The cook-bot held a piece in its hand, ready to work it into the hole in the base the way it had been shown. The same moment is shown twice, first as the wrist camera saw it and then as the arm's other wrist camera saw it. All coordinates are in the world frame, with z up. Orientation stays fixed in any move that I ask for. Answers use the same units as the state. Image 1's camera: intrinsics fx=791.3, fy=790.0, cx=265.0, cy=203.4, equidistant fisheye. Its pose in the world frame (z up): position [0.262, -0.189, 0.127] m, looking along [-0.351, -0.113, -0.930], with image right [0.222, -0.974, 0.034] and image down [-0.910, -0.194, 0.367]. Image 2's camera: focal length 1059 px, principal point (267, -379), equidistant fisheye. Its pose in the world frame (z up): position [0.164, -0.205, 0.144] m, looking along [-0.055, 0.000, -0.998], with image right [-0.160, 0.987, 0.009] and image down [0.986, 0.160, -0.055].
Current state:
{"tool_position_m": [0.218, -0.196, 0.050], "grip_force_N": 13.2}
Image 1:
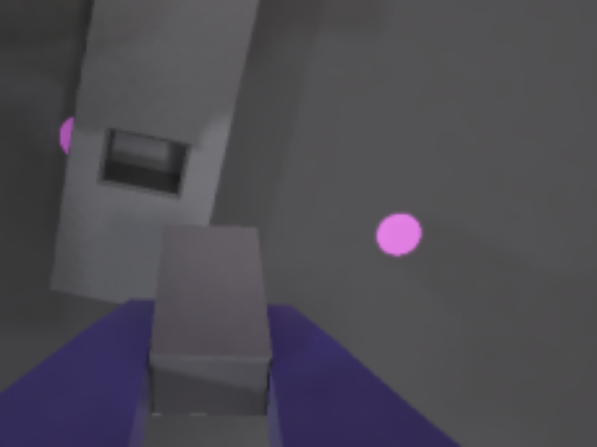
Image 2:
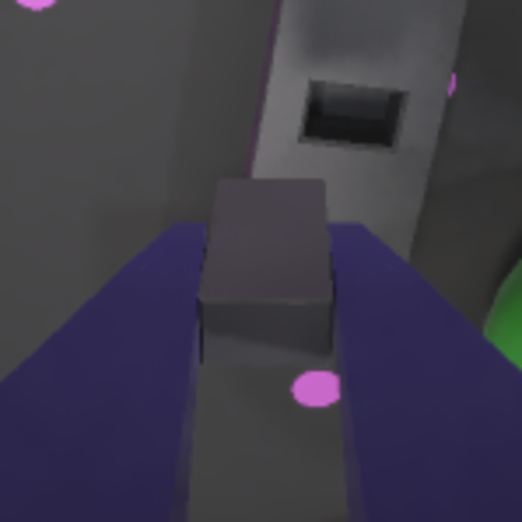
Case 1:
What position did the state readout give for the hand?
[0.218, -0.196, 0.050]

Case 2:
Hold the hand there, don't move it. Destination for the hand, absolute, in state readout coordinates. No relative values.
[0.218, -0.196, 0.050]

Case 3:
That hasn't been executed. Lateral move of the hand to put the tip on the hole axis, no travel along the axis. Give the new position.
[0.218, -0.185, 0.050]
